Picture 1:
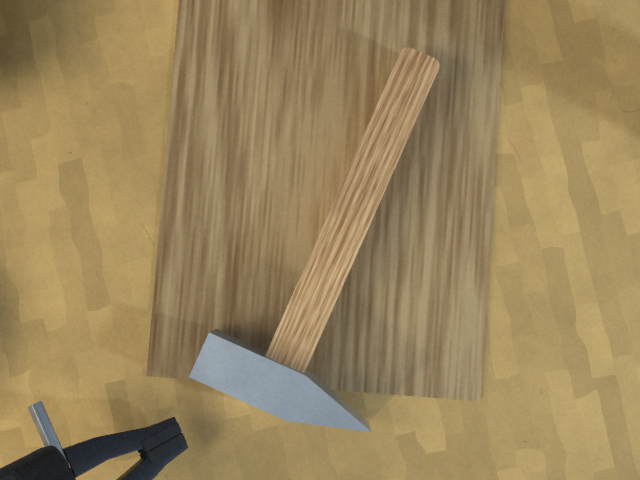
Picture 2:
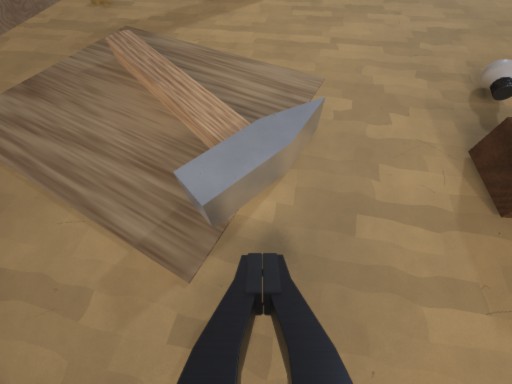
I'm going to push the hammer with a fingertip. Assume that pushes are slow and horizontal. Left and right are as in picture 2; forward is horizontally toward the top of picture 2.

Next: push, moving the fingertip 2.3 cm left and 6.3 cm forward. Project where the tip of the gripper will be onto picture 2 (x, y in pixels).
(226, 169)

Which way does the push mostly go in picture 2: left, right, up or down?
up

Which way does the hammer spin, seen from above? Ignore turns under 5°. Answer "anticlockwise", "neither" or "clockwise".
clockwise
